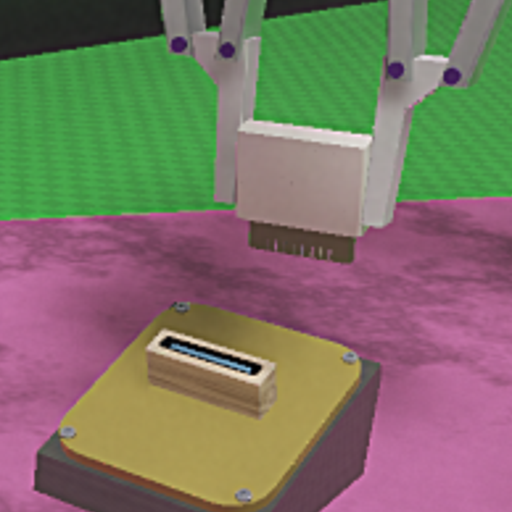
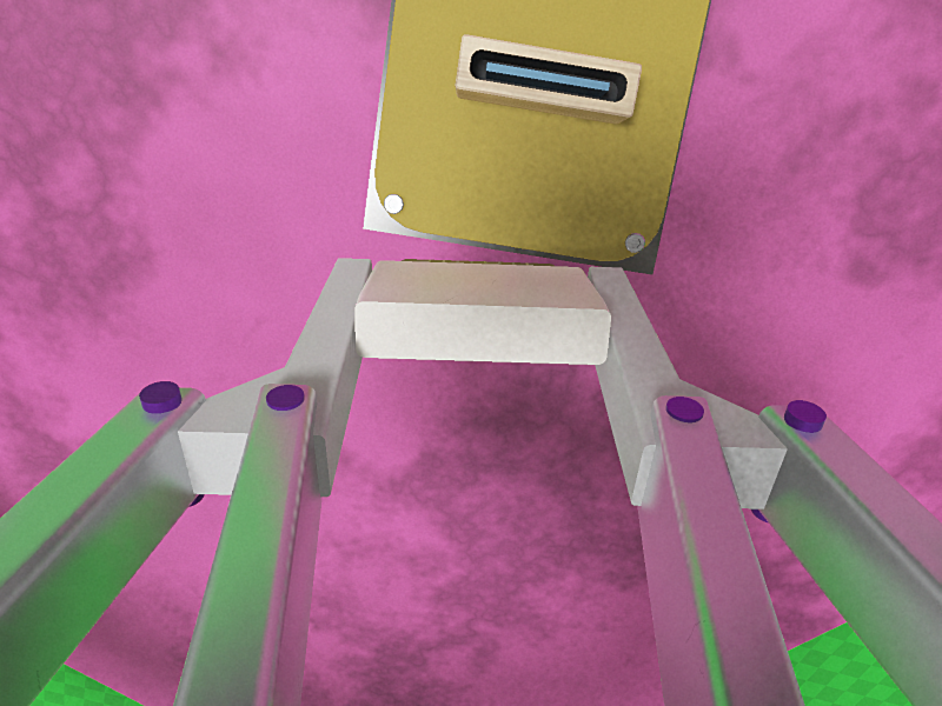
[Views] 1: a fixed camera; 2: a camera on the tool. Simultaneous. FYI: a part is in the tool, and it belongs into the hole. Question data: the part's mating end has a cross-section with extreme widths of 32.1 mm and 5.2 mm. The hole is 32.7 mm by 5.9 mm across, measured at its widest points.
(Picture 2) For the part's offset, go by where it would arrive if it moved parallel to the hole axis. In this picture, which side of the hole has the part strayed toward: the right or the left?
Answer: It has strayed toward the left.
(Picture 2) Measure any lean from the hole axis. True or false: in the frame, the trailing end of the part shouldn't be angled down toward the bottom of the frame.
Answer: True
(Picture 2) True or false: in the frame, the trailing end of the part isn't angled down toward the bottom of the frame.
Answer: False
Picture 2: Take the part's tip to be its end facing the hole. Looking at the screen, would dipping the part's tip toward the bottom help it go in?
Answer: Yes
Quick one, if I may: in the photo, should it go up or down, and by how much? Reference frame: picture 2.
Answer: Up, 39 mm
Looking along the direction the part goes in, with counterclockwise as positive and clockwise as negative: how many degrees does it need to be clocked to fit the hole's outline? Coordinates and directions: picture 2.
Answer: -7°
